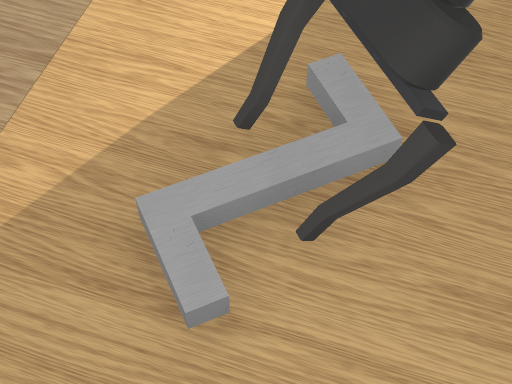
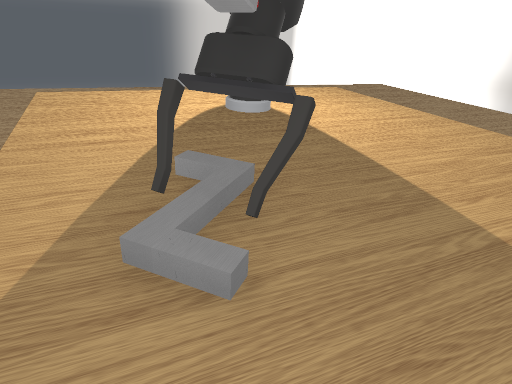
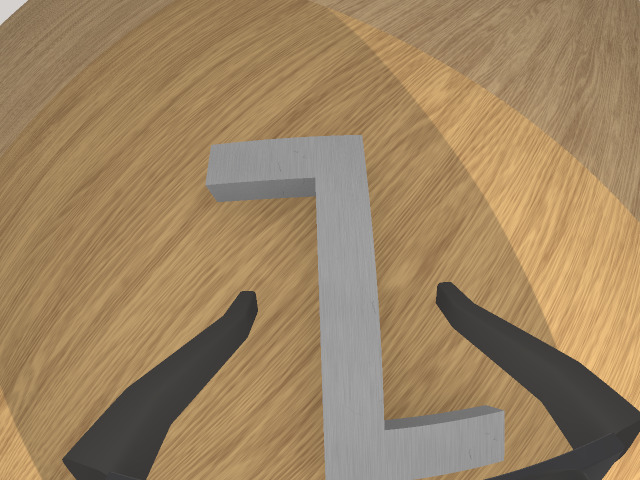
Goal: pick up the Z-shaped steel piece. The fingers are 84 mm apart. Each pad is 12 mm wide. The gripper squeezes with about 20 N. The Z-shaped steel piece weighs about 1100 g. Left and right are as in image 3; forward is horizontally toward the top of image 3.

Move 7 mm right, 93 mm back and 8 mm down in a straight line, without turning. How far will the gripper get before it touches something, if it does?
About 42 mm
